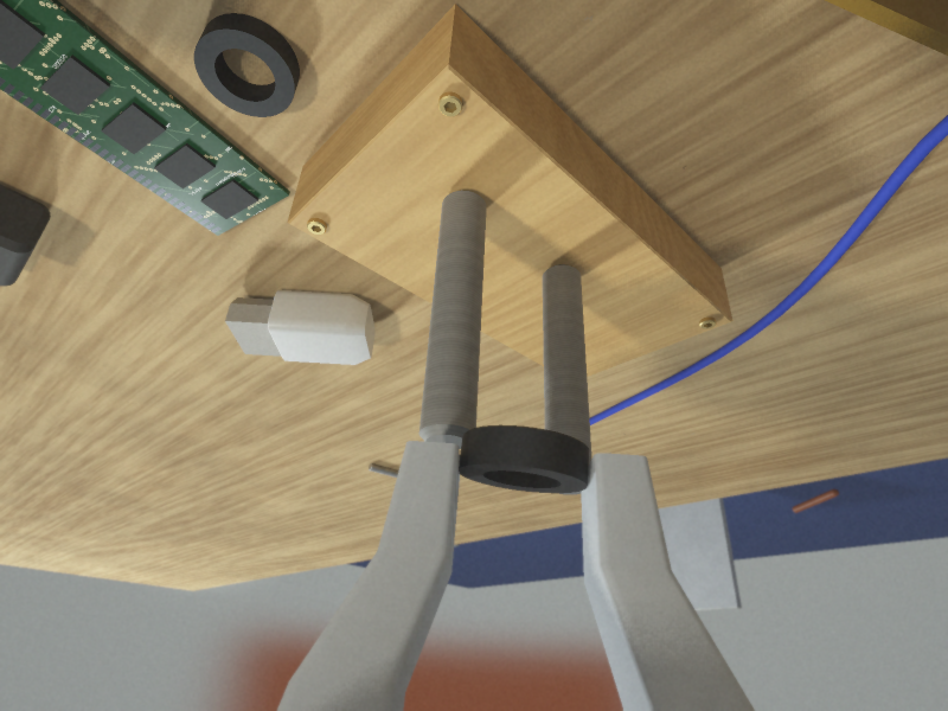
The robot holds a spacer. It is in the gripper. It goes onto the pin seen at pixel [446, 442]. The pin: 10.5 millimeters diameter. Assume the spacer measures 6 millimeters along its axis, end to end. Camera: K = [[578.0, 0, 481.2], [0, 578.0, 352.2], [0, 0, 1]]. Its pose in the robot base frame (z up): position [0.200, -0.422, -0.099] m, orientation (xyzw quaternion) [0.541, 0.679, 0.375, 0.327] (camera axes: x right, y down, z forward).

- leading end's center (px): (525,443)
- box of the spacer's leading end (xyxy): [463, 424, 589, 459]
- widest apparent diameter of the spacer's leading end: 127 px
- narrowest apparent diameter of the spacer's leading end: 31 px
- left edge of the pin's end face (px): (426,441)
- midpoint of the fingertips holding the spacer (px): (523,465)
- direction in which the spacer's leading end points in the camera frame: [0.13, -0.92, 0.38]
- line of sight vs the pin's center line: 69 degrees
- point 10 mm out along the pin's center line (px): (443,496)
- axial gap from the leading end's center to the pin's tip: 3.3 mm
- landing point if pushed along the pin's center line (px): (525,425)
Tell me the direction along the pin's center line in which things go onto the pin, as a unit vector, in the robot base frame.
[0.00, 0.00, -1.00]
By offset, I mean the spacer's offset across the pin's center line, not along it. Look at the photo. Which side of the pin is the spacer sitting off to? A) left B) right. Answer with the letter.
B
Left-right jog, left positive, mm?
13.8 mm
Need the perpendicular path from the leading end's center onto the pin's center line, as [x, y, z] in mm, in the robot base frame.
[12.0, -11.7, 0.0]
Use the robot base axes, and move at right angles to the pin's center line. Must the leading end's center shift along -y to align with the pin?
yes
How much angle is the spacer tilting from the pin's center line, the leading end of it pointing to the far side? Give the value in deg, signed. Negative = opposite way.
-8
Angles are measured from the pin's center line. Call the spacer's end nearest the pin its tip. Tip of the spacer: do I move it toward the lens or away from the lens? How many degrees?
Away from the lens, 8°
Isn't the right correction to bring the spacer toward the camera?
No
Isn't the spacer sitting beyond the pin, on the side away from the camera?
No
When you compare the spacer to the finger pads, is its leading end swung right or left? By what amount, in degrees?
right, 4 degrees
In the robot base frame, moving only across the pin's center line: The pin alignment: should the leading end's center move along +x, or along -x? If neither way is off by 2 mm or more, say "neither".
+x
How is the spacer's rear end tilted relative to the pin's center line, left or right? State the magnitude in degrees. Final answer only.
left, 5 degrees
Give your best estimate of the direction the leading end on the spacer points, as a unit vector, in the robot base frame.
[-0.15, 0.06, -0.99]
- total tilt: 9 degrees
